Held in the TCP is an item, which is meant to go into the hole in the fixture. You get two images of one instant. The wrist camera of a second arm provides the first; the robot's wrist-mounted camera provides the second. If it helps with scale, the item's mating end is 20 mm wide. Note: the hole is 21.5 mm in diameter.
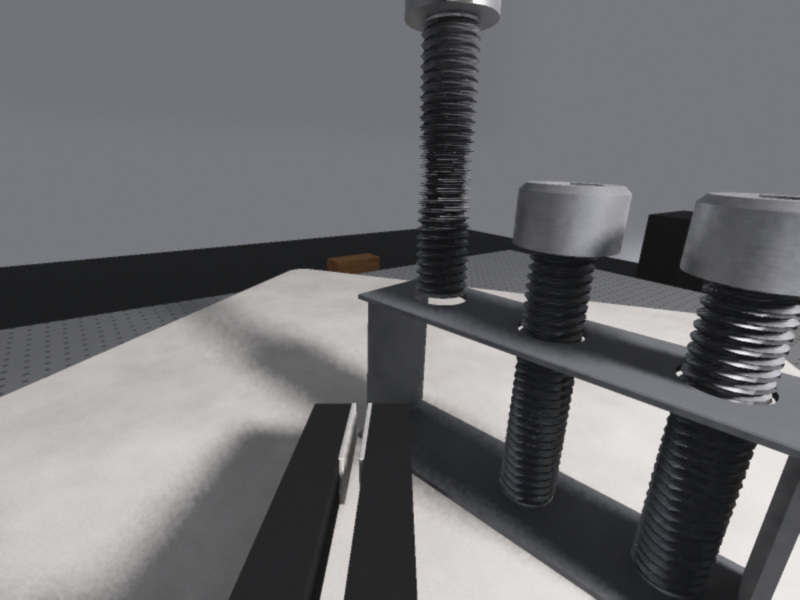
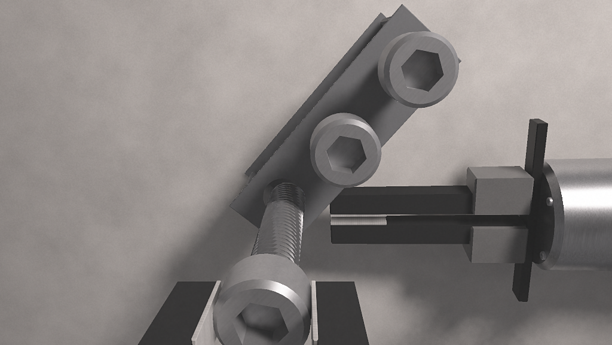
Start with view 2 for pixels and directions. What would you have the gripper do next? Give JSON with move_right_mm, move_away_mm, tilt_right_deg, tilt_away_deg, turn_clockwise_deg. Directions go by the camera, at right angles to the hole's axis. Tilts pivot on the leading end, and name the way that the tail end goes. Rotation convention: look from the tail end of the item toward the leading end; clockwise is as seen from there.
{"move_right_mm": -3.0, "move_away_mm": 0.5, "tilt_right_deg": 2, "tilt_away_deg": -2, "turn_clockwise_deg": 0}
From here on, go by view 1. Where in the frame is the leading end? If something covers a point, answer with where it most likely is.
x=440, y=292
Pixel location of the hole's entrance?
x=439, y=296
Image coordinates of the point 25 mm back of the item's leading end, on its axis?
x=443, y=227
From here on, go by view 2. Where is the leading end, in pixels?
x=287, y=198
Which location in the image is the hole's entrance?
x=282, y=197
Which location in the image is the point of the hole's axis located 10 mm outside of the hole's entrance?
x=281, y=203
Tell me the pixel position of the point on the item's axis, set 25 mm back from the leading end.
x=284, y=216
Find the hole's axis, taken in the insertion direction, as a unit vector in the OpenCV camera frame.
[0.00, -0.28, 0.96]
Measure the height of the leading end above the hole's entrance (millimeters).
2.6
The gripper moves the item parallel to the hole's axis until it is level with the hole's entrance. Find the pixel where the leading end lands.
x=288, y=197
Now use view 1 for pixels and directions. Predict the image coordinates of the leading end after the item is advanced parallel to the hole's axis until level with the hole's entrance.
x=440, y=298
